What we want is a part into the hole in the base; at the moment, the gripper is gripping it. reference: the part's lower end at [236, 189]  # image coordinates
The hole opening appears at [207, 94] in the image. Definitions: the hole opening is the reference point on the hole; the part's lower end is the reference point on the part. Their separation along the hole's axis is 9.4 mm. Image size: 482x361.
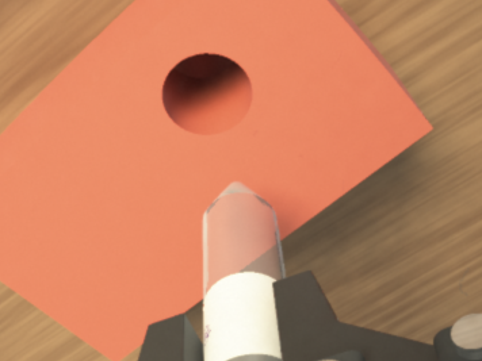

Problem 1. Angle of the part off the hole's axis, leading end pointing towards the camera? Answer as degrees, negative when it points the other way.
1
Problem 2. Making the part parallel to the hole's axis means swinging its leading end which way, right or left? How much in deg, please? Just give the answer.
Left, 2 degrees
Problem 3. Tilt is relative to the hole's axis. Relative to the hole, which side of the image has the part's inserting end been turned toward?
Right
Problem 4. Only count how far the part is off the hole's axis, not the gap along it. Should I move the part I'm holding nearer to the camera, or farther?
I should move it nearer.
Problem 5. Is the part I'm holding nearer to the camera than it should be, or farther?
It's farther than it should be.
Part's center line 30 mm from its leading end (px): [246, 306]
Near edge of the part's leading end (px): [235, 181]
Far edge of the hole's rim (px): [212, 134]
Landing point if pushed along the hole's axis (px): [232, 162]
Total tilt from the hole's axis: 2 degrees
